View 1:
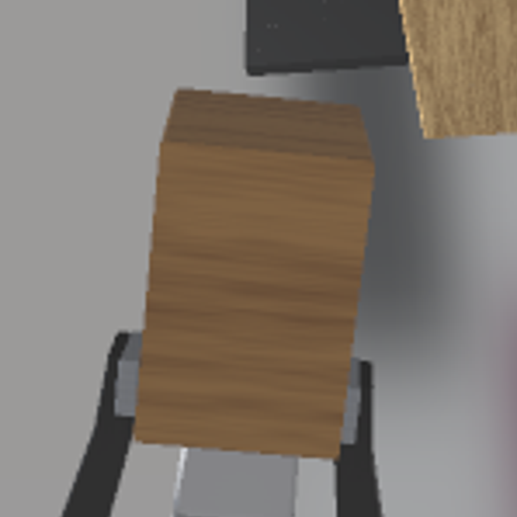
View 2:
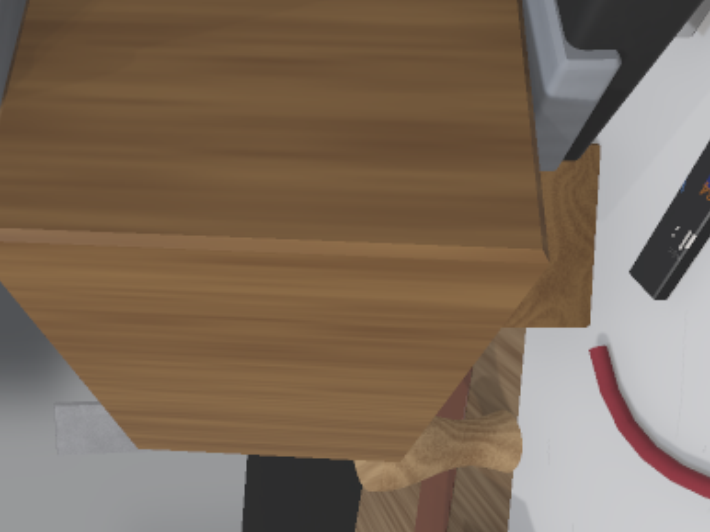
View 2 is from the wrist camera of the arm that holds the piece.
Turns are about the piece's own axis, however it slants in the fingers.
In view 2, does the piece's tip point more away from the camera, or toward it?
away
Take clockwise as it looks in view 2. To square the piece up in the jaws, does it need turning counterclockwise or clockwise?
counterclockwise
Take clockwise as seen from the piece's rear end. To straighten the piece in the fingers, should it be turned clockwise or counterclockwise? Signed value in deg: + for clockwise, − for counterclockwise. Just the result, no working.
-4
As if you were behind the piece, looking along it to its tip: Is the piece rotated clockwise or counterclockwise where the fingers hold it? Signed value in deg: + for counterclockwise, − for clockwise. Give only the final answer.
-4
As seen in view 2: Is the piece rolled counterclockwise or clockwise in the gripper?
clockwise
